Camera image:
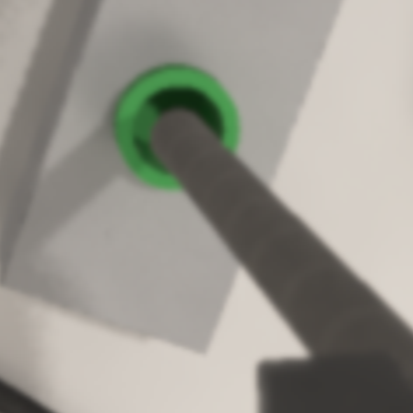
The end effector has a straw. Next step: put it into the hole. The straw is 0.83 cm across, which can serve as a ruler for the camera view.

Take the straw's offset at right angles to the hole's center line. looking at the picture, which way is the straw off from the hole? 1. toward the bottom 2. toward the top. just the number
2
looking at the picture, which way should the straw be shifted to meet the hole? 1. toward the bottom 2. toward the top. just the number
1
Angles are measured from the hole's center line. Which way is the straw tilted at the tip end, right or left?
Left
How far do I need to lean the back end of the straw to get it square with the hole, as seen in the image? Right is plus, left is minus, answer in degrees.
-2°
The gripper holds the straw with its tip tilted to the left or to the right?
The tip is tilted to the left.
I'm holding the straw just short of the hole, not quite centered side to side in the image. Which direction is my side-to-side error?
Leftward.
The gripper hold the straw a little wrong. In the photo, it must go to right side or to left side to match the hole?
Right side
